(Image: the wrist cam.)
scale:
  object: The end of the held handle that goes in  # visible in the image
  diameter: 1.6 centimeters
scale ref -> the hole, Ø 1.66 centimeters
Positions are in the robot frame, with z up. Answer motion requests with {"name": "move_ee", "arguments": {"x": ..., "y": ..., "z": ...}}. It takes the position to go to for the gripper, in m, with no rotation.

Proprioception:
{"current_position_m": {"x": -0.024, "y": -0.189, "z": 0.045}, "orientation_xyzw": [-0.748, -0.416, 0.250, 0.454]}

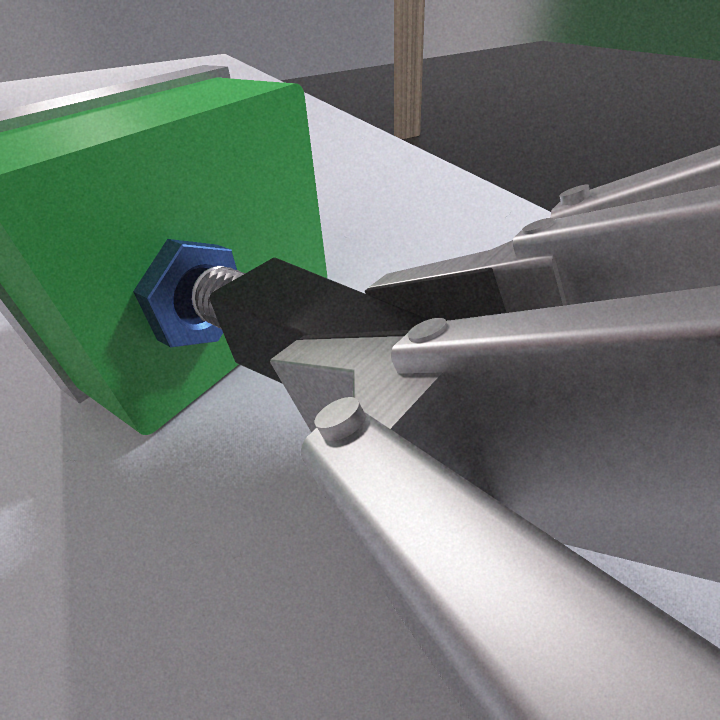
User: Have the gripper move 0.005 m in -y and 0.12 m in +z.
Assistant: {"name": "move_ee", "arguments": {"x": -0.024, "y": -0.194, "z": 0.165}}
